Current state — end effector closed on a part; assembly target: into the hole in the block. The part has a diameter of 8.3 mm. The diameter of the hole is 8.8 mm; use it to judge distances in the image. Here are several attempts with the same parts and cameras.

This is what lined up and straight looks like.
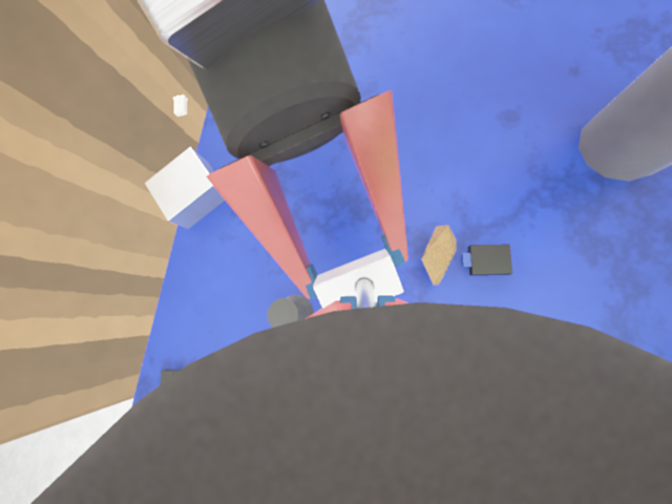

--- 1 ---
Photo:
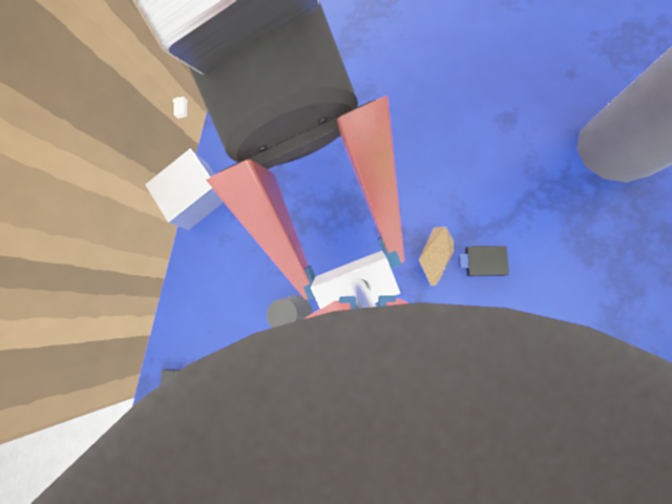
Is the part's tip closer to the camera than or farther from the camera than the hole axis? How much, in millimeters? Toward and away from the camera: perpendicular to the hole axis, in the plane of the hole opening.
closer, 1.5 mm
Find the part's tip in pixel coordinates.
(357, 286)
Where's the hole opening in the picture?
(361, 287)
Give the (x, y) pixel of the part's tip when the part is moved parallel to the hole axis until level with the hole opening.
(357, 285)
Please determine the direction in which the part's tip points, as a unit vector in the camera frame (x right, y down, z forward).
[-0.06, -0.22, 0.97]
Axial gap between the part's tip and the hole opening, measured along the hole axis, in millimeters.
2.5 mm

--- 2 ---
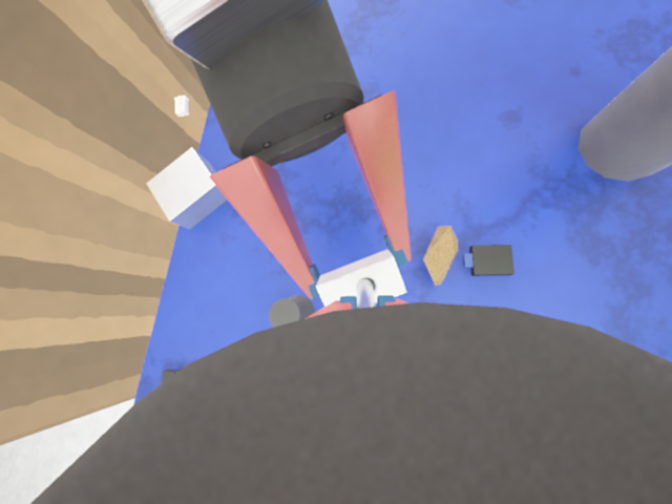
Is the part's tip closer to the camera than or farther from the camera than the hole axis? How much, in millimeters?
closer, 0.3 mm
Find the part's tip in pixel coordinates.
(364, 286)
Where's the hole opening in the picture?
(367, 286)
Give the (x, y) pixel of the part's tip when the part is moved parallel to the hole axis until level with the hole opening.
(364, 286)
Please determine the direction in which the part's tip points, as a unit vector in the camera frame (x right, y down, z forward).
[0.04, -0.22, 0.97]
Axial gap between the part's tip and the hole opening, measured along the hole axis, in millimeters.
0.1 mm

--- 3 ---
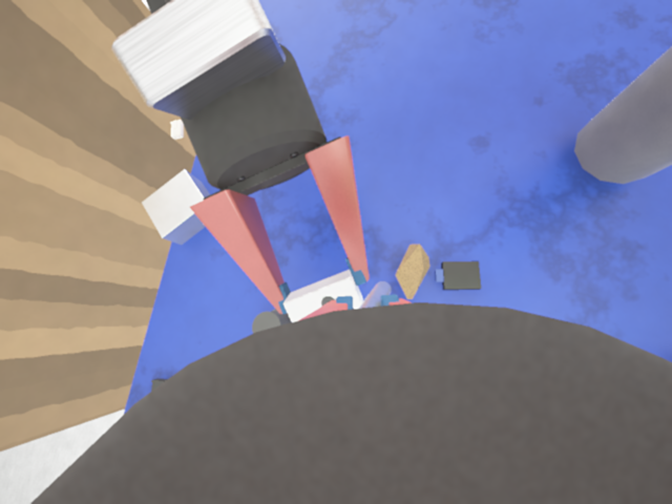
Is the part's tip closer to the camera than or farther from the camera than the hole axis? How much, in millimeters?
closer, 13.1 mm
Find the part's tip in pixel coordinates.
(383, 289)
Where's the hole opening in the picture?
(328, 303)
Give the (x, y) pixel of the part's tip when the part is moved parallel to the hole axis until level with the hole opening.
(380, 280)
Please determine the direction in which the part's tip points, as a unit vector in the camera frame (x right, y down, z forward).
[0.32, -0.18, 0.93]
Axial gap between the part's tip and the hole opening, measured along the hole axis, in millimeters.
15.8 mm

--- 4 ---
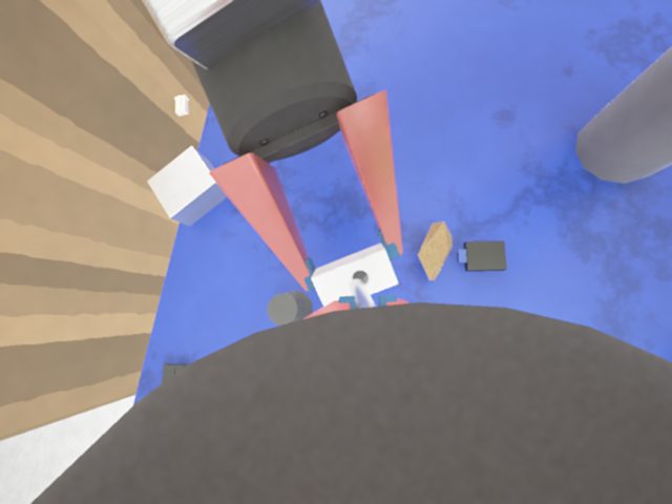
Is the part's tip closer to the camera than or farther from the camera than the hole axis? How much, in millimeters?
farther, 2.0 mm
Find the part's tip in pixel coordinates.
(356, 286)
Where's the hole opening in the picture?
(360, 278)
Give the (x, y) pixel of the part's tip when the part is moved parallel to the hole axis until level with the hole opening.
(356, 282)
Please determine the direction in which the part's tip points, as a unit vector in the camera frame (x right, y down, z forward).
[-0.08, -0.23, 0.97]
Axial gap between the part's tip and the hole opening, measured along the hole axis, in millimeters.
6.9 mm

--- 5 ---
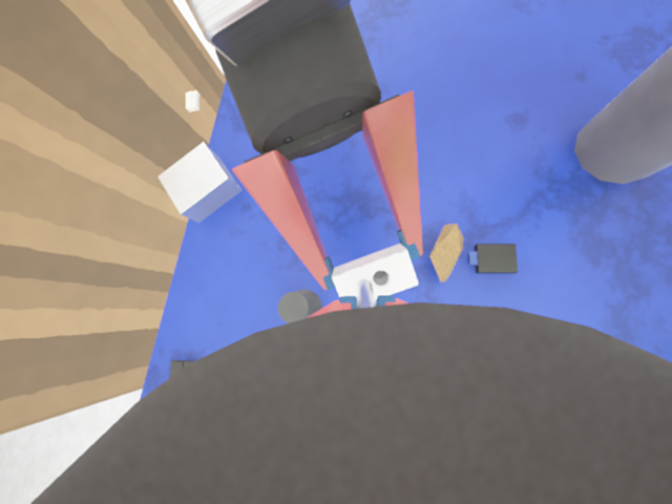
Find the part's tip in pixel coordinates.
(364, 286)
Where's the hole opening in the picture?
(381, 278)
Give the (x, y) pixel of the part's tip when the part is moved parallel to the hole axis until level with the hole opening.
(363, 282)
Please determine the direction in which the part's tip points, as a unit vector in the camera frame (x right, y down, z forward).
[0.04, -0.22, 0.97]
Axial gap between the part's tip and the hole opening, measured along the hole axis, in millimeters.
7.2 mm

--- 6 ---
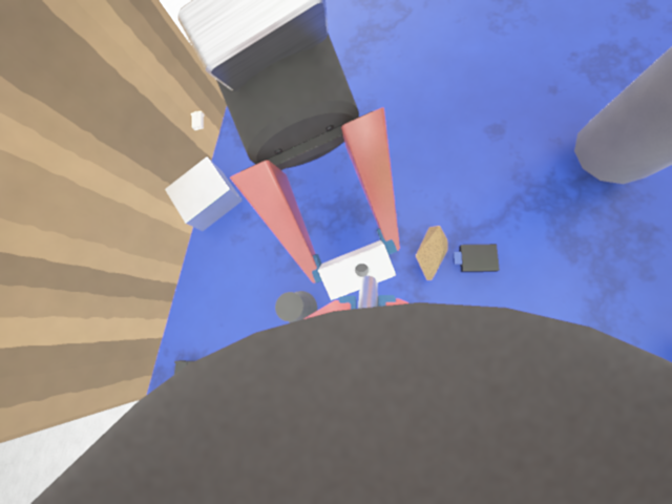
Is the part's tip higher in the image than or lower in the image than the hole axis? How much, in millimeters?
lower, 0.7 mm
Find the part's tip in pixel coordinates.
(369, 283)
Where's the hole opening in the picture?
(361, 270)
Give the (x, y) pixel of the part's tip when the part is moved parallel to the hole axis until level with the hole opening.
(366, 271)
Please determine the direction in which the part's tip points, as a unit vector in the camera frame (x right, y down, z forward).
[0.10, -0.30, 0.95]
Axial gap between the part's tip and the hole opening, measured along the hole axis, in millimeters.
Hard to tell from nearly end-on: probably 13 to 30 mm. A side view would help.

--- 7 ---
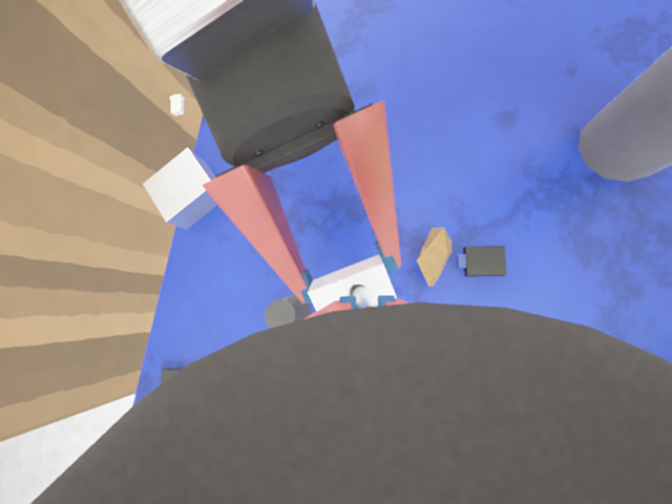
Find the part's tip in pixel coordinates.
(360, 294)
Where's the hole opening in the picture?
(357, 292)
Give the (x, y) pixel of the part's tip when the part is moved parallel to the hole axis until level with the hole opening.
(360, 292)
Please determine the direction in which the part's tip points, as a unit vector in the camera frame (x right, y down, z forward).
[-0.01, -0.07, 1.00]
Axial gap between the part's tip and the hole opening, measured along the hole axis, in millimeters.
2.8 mm
